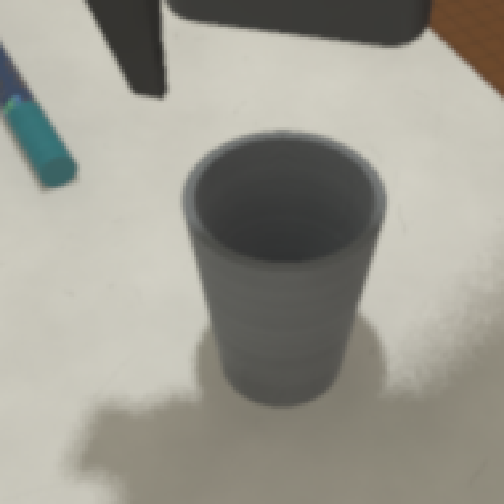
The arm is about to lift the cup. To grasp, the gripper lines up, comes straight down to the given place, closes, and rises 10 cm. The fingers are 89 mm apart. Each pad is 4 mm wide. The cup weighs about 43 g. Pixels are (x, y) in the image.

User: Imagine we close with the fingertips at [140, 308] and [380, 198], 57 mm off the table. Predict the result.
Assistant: It's held firmly, and lifts cleanly.
